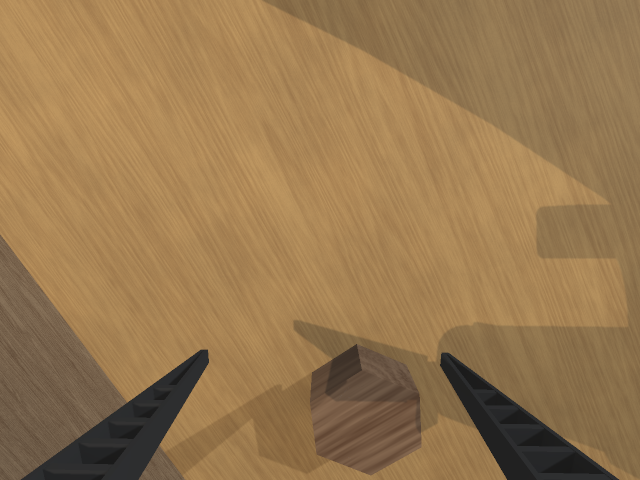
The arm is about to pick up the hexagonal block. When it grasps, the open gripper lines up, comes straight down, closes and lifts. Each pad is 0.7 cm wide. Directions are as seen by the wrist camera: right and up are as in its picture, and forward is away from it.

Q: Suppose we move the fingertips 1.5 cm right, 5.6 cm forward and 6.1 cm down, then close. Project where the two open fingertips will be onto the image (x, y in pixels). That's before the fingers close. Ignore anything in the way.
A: [264, 411] and [426, 414]

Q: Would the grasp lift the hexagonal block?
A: Yes

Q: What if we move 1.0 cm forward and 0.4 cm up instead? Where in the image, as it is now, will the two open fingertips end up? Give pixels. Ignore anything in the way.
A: [216, 340] and [432, 343]

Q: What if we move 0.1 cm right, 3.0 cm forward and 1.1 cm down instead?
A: [230, 354] and [419, 356]
